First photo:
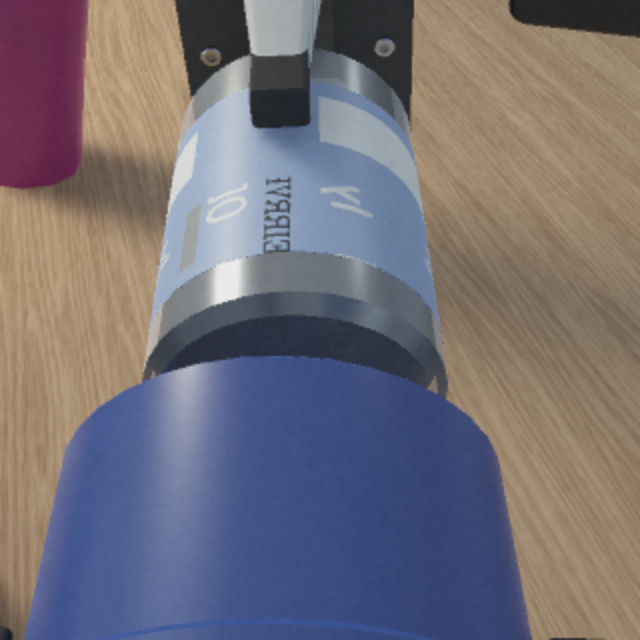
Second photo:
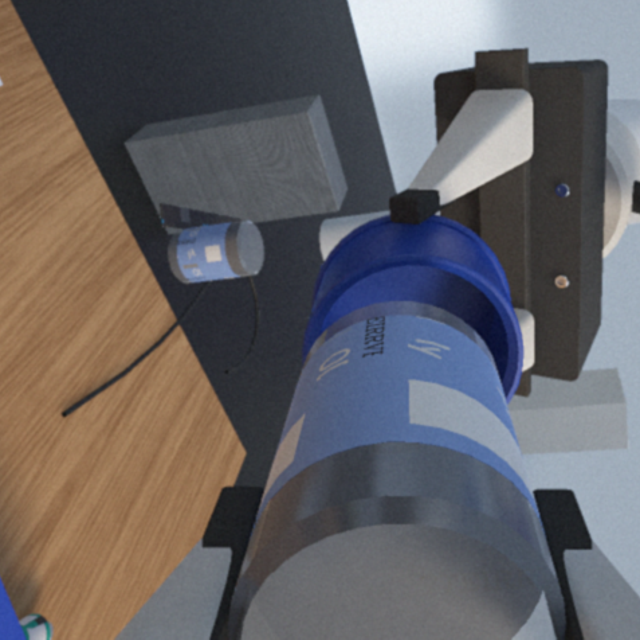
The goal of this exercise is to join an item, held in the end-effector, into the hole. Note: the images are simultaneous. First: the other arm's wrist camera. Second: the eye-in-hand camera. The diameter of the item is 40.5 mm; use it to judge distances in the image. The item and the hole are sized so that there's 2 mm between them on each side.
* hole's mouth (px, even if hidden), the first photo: (280, 492)
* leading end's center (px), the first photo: (294, 407)
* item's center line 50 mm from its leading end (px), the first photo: (295, 167)
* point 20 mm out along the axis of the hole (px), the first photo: (282, 359)
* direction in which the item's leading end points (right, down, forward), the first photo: [-0.01, 0.67, -0.74]
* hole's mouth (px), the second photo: (413, 359)
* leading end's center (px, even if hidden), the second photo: (399, 387)
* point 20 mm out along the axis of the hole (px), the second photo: (415, 409)
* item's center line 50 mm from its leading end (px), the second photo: (398, 593)
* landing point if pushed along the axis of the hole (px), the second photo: (399, 354)
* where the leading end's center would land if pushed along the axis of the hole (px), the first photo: (294, 506)

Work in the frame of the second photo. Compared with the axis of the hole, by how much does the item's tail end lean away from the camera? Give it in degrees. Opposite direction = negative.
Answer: 0

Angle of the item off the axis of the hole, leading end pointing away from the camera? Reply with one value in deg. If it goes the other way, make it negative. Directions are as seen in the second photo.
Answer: 0

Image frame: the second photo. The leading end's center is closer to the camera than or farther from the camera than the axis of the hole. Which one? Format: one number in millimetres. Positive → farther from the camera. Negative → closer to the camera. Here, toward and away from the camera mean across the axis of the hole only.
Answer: -1.5

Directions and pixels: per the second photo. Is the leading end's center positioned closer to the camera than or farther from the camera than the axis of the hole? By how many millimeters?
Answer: closer, 1.5 mm

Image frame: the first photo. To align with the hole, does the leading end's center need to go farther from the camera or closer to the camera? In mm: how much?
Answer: closer, 3.0 mm

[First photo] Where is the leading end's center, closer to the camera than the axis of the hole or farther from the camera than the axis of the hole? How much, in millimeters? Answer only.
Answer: farther, 3.0 mm
